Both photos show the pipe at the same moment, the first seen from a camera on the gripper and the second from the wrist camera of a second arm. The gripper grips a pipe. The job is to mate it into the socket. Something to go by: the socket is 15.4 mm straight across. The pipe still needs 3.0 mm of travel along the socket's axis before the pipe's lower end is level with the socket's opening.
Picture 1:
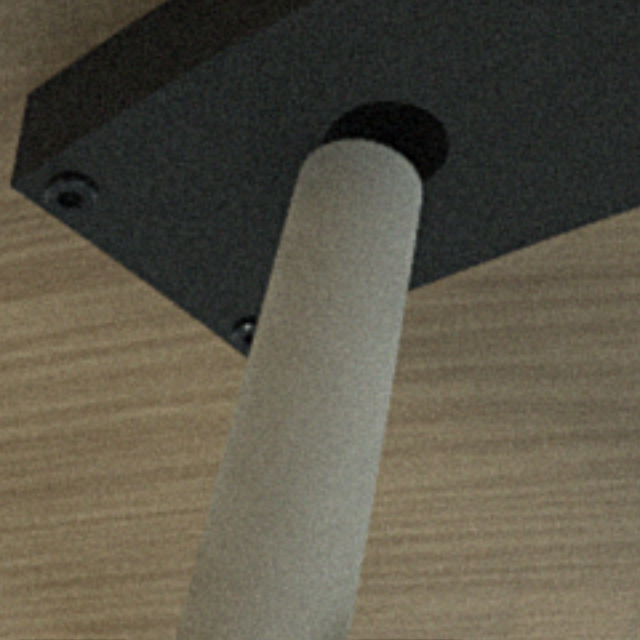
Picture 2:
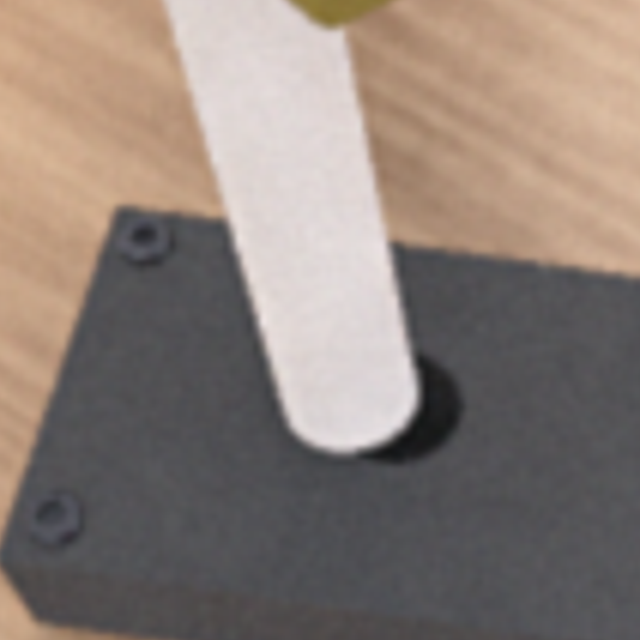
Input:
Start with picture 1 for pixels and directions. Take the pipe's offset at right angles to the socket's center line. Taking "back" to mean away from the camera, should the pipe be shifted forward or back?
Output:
forward
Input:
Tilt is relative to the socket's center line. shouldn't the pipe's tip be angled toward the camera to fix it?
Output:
yes
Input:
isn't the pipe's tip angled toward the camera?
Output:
no
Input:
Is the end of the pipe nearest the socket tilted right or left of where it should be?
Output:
right
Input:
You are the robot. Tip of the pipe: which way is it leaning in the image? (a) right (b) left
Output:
a
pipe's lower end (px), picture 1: x=360, y=188
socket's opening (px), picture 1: x=386, y=147
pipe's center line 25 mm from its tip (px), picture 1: x=328, y=333
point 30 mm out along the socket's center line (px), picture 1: x=408, y=343
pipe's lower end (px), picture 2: x=351, y=399
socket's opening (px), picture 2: x=398, y=406
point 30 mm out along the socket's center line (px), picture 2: x=377, y=260
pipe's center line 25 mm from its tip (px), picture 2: x=312, y=241
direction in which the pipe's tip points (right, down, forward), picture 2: [0.04, 0.65, 0.76]
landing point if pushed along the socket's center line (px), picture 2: x=354, y=412
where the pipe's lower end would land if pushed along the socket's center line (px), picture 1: x=358, y=171
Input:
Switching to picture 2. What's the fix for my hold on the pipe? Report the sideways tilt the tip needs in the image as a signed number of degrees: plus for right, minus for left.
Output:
-2°
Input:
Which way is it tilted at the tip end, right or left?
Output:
right
